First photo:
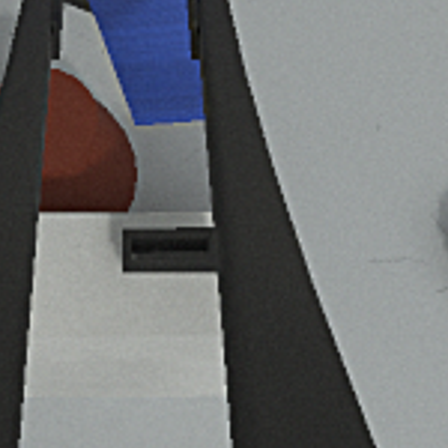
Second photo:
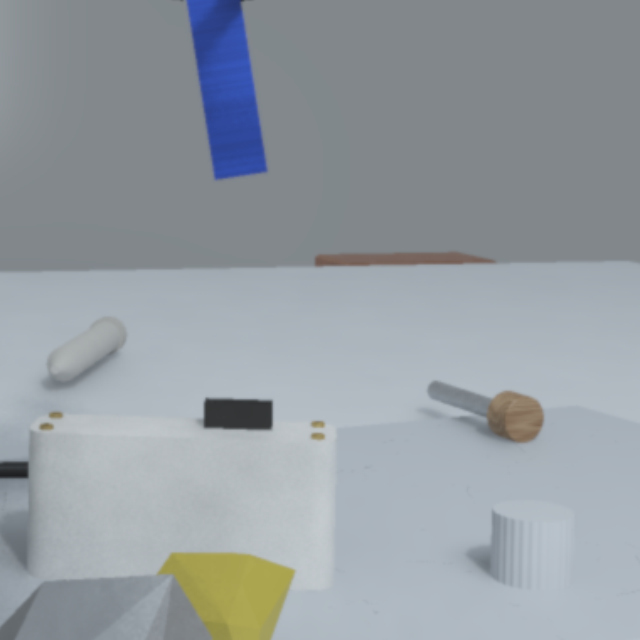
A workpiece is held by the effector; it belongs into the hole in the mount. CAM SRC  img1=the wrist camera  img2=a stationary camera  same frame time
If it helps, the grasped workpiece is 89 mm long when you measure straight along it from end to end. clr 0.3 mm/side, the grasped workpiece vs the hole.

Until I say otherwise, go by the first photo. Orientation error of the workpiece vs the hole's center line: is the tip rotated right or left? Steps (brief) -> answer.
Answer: Tip at (179, 116)
30 mm back along its center line: (153, 34)
If it were straight, that would be at (185, 32)
The difference has a component of 31.6 px left
At about 6.17 px/mm, that's 31.6 / 6.17 = 5.1 mm
Its upper end leans asin(5.1 / 30) = 10° that way, so its tip points right
Answer: right
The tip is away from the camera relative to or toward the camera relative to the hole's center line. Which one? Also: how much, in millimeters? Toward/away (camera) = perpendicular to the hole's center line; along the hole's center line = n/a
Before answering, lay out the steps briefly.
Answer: The first photo: tip at (179, 116), hole at (169, 243)
The second photo: tip at (241, 175), hole at (238, 401)
Let g be the gap along the axis, d the offset away from the first photo's camera, and s the offset to the right in the first photo
s ≈ 0.2 mm
In the first photo it looks 21.6 mm out along the axis: 0.37 g + 0.93 d = 21.6
In the second photo it looks 67.1 mm out along the axis: 0.98 g + 0.2 d - 0.03 s = 67.1
Solving: g = 69.4 mm, d = -4.4 mm
Answer: 4.4 mm toward
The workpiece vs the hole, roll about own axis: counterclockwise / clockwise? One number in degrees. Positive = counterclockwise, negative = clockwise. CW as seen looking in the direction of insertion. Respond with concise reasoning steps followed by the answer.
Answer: Across its tip, its midline runs from (135, 120) to (224, 113)
Matched to the hole, that would run from (135, 120) to (224, 113)
So it's rolled about 0°
Answer: 0
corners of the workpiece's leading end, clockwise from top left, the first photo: (135, 114), (223, 107), (224, 119), (135, 126)
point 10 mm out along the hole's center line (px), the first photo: (171, 225)
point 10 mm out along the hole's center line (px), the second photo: (239, 368)
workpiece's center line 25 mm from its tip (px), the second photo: (228, 93)
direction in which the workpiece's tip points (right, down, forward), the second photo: [0.16, 0.99, 0.03]
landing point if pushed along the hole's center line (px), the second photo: (237, 403)
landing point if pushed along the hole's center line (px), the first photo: (169, 261)
